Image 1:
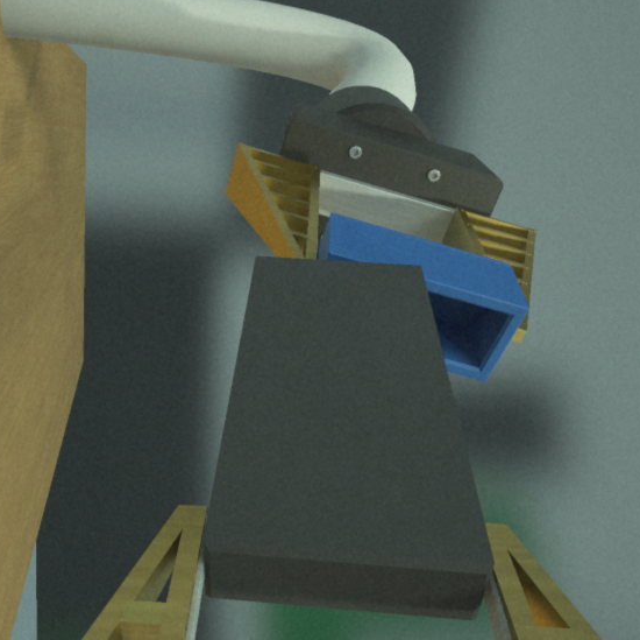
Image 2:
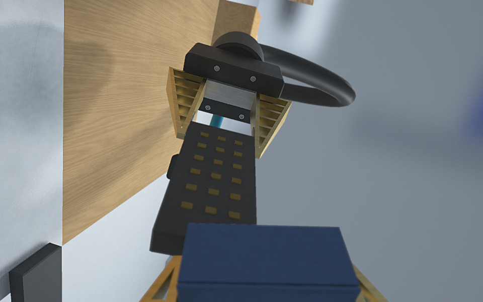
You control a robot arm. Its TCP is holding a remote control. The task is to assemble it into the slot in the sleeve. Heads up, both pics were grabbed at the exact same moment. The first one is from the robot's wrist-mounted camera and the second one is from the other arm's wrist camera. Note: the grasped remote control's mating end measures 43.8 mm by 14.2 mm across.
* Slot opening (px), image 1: (411, 320)
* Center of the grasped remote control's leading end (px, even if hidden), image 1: (335, 281)
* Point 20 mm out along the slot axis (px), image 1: (418, 364)
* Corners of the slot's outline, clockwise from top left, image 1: (338, 267), (510, 316), (479, 369), (316, 324)
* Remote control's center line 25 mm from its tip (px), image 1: (336, 335)
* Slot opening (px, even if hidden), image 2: (261, 246)
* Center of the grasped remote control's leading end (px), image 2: (202, 252)
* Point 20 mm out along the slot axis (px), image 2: (258, 209)
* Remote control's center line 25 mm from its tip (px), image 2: (209, 208)
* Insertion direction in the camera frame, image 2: [0.00, 0.59, -0.81]
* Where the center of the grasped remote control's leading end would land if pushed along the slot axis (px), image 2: (202, 254)
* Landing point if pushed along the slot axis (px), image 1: (335, 280)
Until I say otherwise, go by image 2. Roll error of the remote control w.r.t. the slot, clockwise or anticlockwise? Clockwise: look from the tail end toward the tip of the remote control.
Anticlockwise
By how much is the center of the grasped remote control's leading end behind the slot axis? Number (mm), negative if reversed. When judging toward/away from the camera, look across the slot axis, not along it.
+6.0
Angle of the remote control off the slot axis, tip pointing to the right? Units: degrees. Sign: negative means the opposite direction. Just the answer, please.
-1
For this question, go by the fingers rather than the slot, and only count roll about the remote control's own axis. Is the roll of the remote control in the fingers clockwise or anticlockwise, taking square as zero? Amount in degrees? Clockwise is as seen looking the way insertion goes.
0 degrees
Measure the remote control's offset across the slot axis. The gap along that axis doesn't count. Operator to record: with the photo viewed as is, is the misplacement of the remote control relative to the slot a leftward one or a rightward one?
Leftward
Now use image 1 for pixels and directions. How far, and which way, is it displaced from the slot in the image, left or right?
19.9 mm left
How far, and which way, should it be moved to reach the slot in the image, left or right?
19.9 mm right
